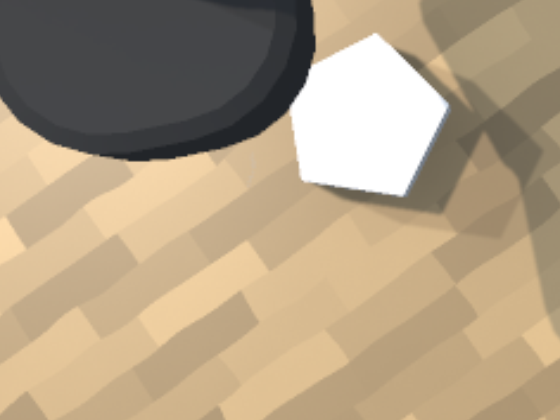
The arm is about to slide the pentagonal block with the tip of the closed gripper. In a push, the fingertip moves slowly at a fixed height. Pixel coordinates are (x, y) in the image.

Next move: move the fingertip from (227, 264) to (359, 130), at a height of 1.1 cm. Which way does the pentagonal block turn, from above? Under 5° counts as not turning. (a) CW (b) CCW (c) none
c
